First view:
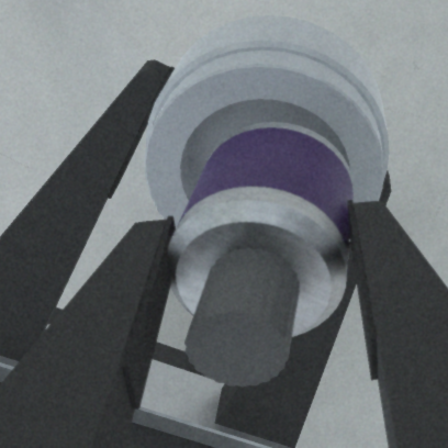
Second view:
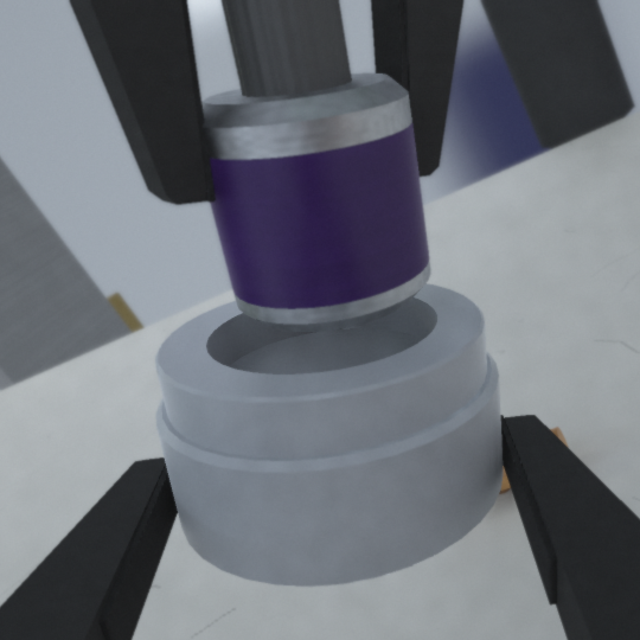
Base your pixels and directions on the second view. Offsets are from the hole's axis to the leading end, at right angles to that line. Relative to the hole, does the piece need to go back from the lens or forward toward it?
Forward toward the lens, 1.8 mm.

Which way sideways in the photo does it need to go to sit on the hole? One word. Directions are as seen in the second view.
left

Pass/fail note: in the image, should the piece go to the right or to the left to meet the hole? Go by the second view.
To the left

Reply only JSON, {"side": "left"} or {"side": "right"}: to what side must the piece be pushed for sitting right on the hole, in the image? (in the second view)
{"side": "left"}

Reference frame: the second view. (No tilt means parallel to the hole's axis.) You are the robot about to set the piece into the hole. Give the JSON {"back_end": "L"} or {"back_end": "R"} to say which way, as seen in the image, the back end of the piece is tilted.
{"back_end": "L"}

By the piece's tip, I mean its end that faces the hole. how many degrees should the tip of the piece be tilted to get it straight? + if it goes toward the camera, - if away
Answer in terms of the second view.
+4°
